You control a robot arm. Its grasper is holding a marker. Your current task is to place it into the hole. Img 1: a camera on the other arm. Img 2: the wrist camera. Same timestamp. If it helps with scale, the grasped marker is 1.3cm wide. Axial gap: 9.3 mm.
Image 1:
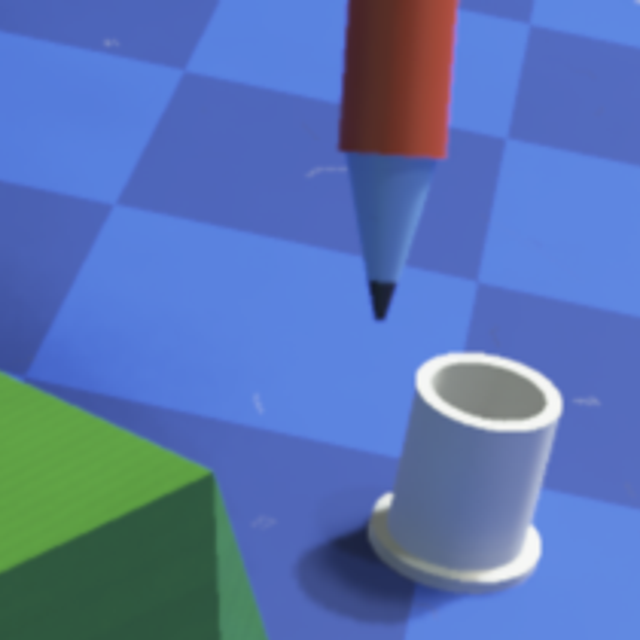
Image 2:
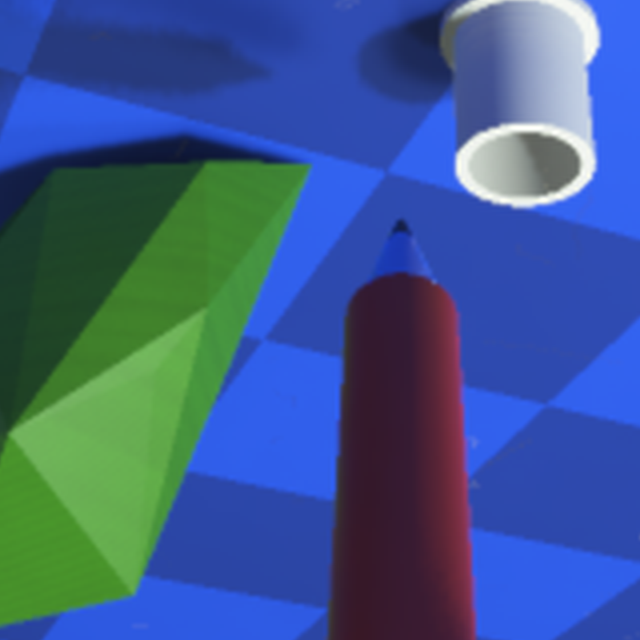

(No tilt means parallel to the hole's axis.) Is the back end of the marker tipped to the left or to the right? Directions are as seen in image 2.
right

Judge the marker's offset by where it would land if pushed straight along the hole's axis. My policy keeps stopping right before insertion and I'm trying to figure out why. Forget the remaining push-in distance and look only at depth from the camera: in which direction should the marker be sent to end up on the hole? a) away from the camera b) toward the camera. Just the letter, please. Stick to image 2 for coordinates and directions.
a

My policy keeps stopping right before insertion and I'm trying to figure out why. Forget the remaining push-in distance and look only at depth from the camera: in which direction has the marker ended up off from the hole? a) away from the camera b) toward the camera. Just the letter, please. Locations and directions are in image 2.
b

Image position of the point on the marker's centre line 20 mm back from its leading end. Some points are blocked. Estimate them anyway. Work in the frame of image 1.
(391, 151)

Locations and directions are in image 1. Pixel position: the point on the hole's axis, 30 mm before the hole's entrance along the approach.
(541, 169)

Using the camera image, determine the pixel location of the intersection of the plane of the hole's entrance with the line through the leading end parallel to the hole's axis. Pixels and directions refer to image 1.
(366, 388)

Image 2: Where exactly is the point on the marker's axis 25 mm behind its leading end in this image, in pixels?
(401, 350)

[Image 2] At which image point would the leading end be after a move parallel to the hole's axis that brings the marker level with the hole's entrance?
(402, 162)

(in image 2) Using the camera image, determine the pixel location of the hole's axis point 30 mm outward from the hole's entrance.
(535, 379)

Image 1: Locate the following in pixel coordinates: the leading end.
(379, 321)

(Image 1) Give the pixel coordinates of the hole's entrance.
(489, 391)

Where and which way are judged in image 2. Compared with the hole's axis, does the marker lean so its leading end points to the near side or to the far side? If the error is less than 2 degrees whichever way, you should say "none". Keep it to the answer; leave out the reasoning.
far side

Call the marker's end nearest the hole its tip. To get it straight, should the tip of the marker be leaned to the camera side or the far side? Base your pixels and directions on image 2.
Lean it 23° to the camera side.

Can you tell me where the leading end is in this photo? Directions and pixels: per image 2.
(401, 223)

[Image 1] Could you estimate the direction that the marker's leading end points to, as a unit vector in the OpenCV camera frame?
[-0.06, 0.97, 0.25]

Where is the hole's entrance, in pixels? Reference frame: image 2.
(524, 165)

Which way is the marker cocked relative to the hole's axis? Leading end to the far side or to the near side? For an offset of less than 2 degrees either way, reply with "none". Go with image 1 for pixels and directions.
near side

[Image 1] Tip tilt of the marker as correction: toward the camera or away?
As correction, the tip should be tilted 22° away from the camera.
